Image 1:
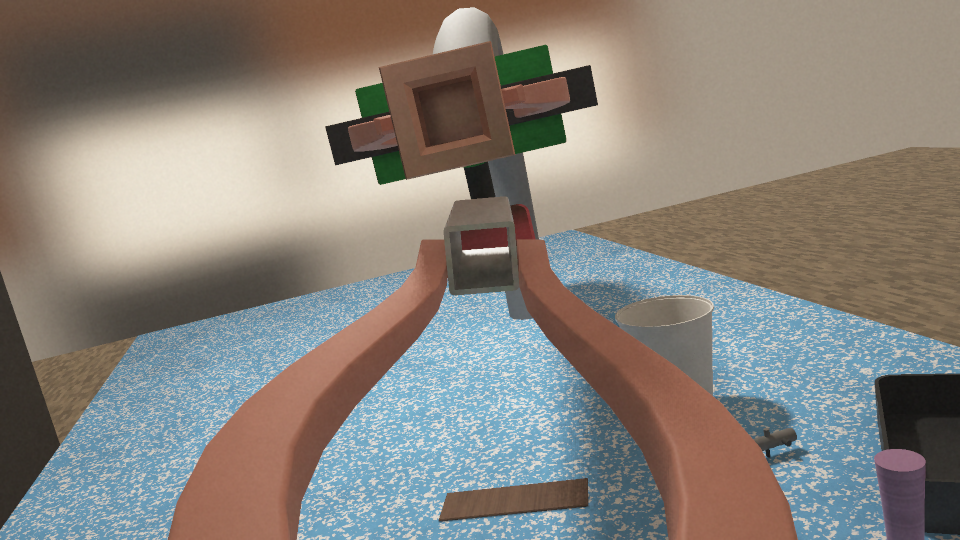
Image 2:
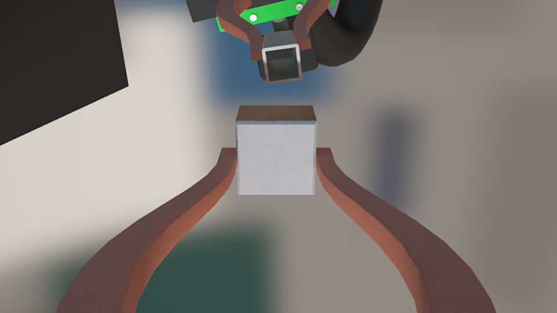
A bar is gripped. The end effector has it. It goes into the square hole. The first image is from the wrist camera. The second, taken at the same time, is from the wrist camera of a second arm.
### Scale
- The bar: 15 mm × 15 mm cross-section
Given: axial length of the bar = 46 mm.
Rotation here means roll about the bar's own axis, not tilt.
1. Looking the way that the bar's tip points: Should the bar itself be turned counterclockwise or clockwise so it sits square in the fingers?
Clockwise

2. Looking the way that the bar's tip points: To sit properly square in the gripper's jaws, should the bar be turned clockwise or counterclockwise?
Clockwise

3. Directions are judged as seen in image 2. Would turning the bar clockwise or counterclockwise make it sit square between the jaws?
Counterclockwise

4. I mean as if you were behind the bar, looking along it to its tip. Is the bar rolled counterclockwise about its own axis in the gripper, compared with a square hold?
Yes

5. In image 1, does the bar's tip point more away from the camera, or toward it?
Away
